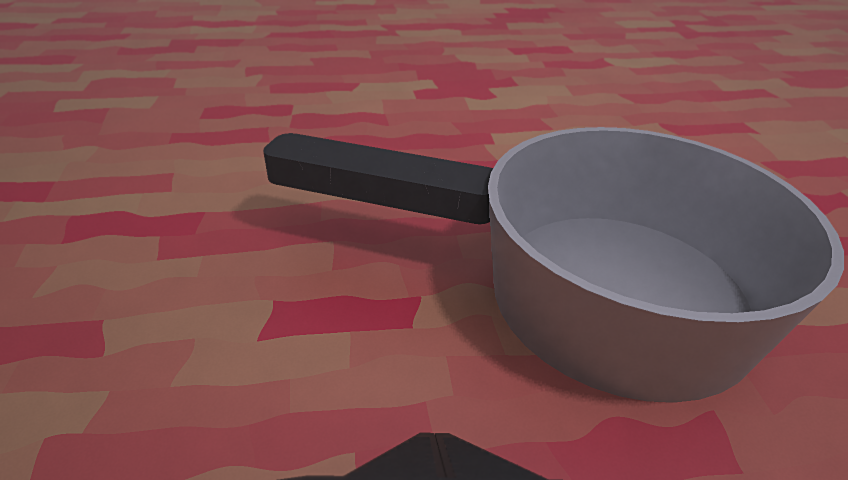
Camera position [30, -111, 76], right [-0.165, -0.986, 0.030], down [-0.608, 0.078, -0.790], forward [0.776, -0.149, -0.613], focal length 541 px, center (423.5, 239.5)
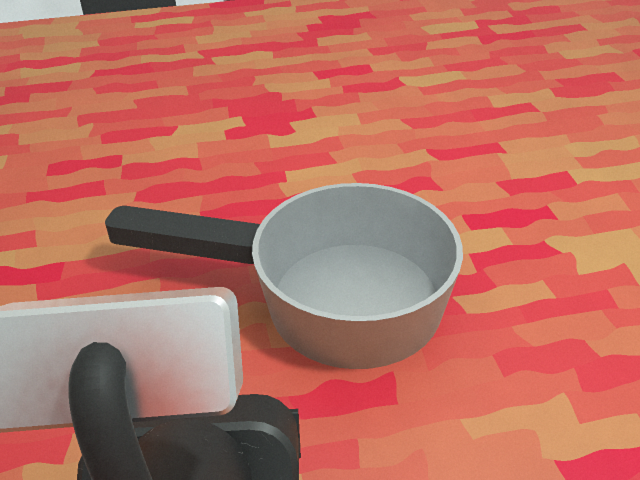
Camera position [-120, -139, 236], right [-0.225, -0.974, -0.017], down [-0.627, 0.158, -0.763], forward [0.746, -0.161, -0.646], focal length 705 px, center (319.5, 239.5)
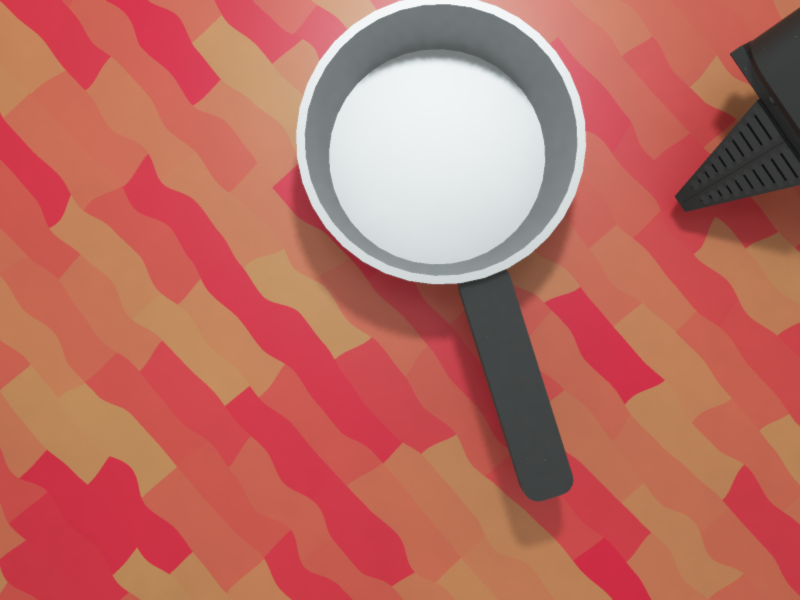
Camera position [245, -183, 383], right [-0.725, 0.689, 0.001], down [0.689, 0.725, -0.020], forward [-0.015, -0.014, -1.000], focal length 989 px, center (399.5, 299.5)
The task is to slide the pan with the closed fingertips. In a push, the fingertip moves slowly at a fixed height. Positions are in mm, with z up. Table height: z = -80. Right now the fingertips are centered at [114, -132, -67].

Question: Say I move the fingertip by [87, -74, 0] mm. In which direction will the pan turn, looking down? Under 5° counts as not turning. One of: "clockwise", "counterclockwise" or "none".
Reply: clockwise

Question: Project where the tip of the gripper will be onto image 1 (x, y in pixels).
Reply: [566, 243]

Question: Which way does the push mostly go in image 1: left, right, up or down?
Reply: up

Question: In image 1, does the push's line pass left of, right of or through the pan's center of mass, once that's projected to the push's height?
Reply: Left of it

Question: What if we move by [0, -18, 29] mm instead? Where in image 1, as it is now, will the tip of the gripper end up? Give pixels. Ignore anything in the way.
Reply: [507, 376]

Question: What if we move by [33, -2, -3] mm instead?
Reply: [421, 365]

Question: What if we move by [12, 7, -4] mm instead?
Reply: [404, 423]

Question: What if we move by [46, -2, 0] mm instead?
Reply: [416, 330]
